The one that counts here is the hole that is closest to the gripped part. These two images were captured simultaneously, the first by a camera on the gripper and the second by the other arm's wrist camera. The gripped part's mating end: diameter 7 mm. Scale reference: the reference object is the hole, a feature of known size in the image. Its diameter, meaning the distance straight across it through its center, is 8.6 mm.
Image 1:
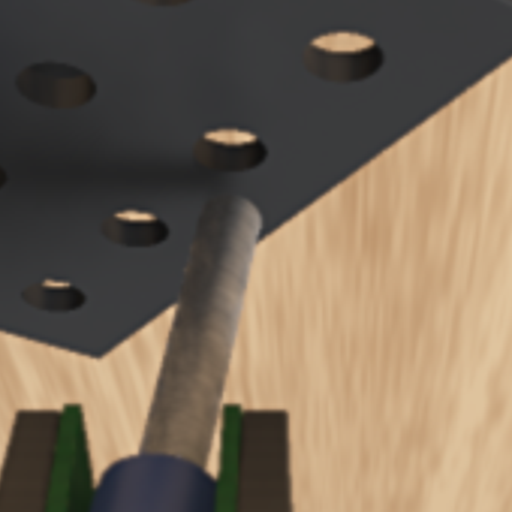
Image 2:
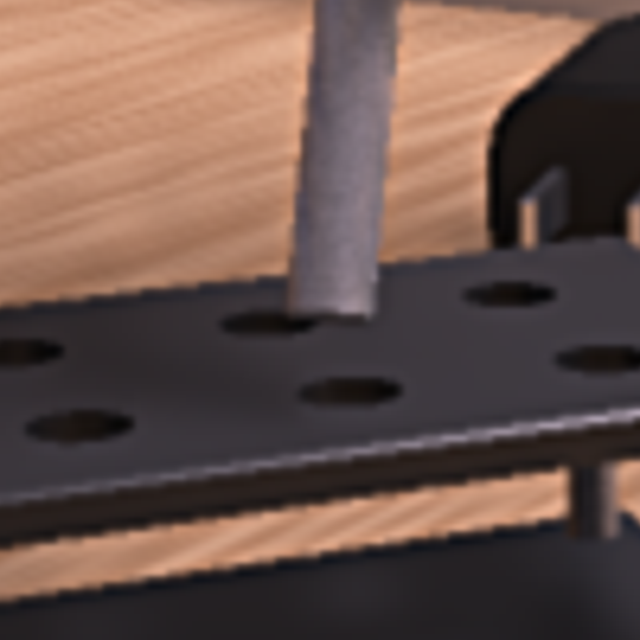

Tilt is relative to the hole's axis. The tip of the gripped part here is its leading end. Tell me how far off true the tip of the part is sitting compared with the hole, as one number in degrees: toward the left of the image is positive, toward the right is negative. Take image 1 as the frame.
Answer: -8°

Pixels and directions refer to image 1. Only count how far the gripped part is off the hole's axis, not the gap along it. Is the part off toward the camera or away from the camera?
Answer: away from the camera

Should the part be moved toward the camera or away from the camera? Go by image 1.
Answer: toward the camera

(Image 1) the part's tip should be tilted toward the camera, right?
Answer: yes

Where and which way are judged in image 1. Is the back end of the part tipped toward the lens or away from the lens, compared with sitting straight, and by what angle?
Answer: Toward the lens, 20°
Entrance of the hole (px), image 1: (230, 151)
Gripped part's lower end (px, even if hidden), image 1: (231, 216)
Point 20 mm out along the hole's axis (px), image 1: (225, 306)
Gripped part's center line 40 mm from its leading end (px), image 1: (169, 474)
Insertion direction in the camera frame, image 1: [0.00, -0.92, 0.38]
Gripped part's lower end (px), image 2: (327, 319)
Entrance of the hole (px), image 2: (350, 391)
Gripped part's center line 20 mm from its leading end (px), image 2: (351, 72)
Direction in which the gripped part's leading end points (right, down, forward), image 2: [-0.07, 0.98, -0.20]
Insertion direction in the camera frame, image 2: [0.00, 0.99, 0.15]
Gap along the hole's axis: 6.8 mm
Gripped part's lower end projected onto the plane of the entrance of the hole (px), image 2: (329, 401)
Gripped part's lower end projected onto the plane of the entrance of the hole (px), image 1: (232, 166)

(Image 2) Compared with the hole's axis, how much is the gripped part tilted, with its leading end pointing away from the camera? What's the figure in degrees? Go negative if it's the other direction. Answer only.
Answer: -20

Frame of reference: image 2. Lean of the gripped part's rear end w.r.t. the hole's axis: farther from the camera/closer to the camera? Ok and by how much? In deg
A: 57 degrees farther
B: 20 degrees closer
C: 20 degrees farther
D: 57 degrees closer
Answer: C

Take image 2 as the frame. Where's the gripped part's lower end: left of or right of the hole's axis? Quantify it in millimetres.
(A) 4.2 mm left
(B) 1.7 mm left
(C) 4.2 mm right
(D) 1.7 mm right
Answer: B

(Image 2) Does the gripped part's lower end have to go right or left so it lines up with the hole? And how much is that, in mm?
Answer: Right, 1.7 mm
